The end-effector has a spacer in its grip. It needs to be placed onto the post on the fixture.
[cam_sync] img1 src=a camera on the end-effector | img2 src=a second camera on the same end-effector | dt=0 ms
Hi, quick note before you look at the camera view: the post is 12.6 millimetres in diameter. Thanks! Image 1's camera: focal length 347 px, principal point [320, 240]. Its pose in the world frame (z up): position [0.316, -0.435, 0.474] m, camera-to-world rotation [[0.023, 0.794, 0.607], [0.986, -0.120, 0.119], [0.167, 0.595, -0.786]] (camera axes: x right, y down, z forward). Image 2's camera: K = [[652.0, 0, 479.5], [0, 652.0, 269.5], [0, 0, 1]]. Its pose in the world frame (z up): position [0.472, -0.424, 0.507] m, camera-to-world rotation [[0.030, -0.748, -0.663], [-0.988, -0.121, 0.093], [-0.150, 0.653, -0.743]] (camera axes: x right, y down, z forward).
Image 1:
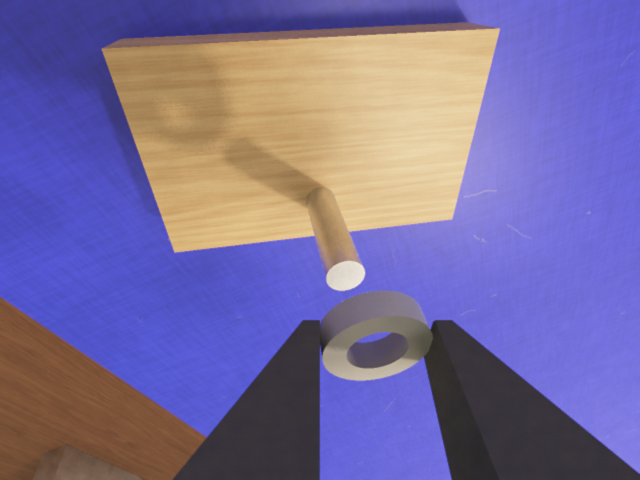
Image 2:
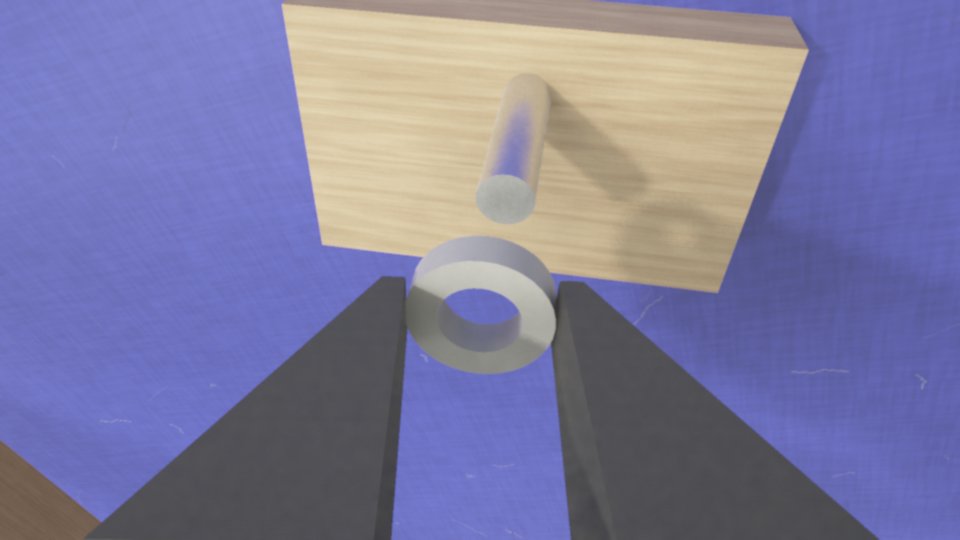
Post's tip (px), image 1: [345, 276]
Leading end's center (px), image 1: [370, 325]
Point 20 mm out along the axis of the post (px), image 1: [362, 325]
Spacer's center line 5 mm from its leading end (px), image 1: [375, 341]
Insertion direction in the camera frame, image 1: [-0.17, -0.60, 0.79]
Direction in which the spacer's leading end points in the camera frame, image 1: [-0.13, -0.64, 0.76]
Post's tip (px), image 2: [505, 200]
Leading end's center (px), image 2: [483, 293]
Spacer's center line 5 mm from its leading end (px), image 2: [480, 311]
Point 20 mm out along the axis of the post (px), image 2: [492, 261]
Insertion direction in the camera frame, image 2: [0.15, -0.65, 0.74]
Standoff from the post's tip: 24 mm
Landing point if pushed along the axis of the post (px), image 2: [500, 218]
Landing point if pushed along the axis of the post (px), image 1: [348, 264]

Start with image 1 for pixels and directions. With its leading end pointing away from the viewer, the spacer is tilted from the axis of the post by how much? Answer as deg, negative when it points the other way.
-2

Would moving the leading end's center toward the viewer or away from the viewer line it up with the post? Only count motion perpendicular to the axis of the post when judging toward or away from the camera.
Away

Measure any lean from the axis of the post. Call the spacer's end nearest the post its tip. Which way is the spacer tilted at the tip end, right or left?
Right

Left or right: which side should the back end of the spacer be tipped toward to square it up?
Right

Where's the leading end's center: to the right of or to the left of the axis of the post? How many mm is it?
Right, 2 mm

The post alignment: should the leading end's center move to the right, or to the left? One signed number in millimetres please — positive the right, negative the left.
-2
